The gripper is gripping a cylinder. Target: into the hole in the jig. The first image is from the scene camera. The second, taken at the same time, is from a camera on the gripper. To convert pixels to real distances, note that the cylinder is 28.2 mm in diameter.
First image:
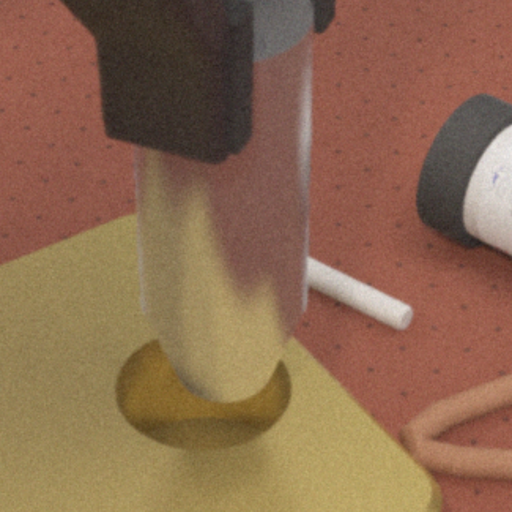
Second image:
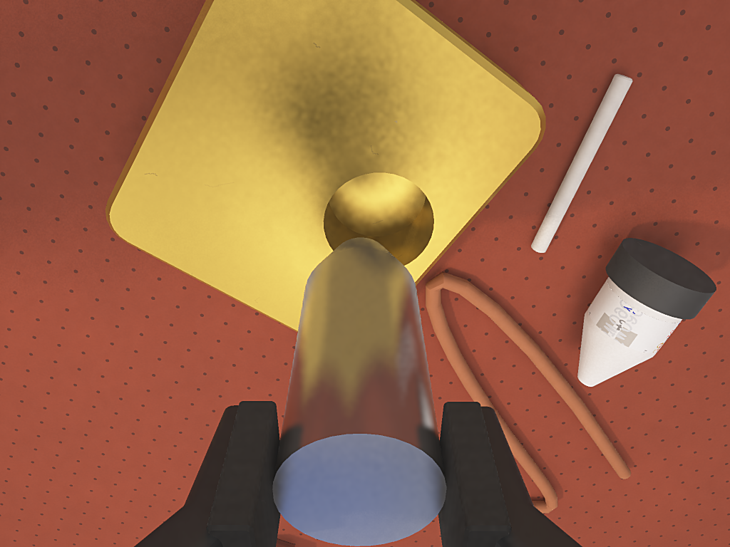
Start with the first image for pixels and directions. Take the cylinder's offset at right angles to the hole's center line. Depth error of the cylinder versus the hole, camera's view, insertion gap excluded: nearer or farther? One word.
nearer
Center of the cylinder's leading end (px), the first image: (224, 369)
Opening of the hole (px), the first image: (203, 387)
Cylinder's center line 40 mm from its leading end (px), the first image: (222, 187)
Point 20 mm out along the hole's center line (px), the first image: (201, 303)
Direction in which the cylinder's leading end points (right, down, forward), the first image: [0.01, 0.79, 0.62]
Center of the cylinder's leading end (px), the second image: (360, 263)
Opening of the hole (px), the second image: (378, 224)
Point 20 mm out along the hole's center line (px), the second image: (380, 259)
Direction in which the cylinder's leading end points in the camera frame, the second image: [-0.01, -0.52, 0.86]
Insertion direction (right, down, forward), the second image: [-0.01, -0.52, 0.86]
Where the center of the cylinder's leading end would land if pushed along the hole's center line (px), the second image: (360, 244)
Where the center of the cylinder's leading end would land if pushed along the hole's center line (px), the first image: (225, 415)
